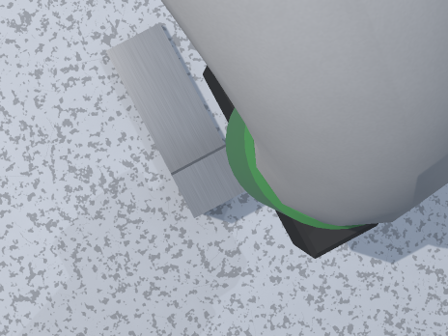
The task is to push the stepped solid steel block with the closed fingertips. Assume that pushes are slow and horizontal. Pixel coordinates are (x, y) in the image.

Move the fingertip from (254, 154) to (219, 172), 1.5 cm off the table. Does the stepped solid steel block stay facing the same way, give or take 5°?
No.
